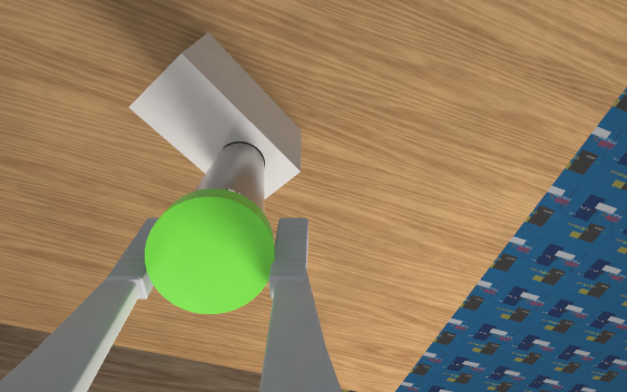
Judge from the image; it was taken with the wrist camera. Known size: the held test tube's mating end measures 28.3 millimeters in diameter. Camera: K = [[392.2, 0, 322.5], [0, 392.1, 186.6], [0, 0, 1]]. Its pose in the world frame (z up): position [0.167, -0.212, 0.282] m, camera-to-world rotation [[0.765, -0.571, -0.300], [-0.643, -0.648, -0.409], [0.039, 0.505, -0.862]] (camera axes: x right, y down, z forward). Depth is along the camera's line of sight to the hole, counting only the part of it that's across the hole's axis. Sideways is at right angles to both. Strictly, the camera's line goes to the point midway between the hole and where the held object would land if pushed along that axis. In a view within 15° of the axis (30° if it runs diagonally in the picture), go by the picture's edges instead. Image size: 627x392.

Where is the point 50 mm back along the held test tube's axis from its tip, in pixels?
[234, 185]
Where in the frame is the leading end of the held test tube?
[240, 166]
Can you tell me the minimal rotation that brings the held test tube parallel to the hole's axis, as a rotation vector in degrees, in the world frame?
[9, -15, 0]
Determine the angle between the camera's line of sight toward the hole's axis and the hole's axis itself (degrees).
28°
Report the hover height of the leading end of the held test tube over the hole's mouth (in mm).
4 mm
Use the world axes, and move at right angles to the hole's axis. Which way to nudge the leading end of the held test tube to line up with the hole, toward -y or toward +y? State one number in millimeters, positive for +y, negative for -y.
0
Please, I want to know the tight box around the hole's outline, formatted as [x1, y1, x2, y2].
[217, 141, 265, 183]
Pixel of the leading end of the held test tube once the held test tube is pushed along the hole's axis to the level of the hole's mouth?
[241, 163]
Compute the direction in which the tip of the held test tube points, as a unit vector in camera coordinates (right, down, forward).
[-0.14, -0.23, 0.96]
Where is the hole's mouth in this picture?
[241, 163]
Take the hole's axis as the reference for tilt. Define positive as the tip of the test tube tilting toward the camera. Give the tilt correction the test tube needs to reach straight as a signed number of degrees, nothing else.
18
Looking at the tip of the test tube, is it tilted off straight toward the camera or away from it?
Away
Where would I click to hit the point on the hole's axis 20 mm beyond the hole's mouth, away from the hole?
[236, 179]
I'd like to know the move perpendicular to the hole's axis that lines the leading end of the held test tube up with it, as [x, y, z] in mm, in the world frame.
[0.1, 0.2, 0.0]
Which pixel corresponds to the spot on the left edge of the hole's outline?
[217, 155]
